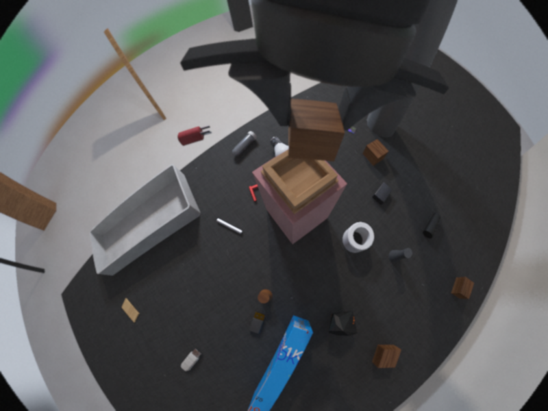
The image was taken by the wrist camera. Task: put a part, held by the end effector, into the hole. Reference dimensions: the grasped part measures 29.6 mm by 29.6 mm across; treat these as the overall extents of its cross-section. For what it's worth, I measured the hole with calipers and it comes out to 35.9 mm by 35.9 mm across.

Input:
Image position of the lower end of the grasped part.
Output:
(310, 143)

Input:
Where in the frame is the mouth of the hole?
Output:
(299, 170)

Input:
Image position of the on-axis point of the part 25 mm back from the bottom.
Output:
(316, 114)

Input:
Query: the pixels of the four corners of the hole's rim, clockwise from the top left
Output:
(271, 167), (302, 147), (328, 173), (296, 196)

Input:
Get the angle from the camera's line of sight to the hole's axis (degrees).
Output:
30 deg

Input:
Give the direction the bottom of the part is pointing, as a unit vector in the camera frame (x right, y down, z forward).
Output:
[-0.01, 0.45, 0.89]

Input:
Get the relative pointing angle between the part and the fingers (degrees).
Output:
12 deg

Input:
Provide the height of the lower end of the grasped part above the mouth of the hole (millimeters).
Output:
46 mm

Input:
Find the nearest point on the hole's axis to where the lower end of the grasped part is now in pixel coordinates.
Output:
(301, 137)

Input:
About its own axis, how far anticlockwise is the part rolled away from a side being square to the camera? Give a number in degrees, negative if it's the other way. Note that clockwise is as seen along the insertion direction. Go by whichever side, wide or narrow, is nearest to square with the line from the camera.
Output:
11

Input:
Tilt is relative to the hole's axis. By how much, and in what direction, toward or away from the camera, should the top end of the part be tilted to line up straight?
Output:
8° toward the camera

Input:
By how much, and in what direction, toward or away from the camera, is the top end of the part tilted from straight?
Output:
8° away from the camera

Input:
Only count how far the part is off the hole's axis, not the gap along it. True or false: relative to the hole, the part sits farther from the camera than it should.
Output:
False

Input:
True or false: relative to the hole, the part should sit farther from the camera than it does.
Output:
True

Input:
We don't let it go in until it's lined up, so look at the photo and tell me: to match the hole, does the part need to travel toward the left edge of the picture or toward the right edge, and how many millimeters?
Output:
Toward the left edge, 6 mm
